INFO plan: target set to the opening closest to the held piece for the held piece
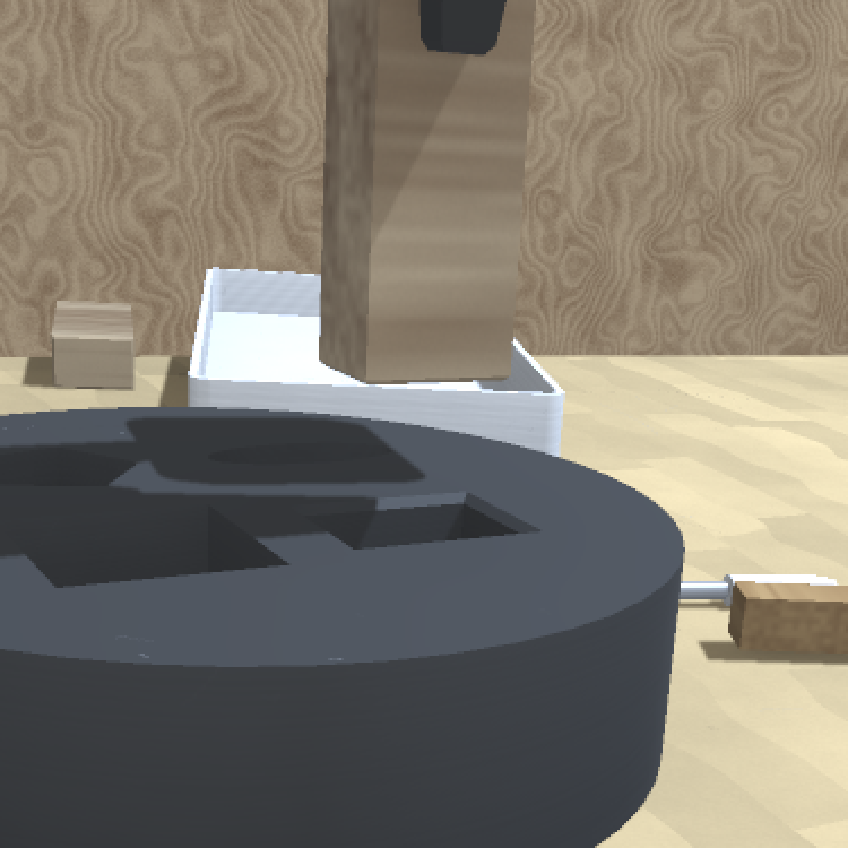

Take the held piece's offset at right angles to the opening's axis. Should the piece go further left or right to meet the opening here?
right
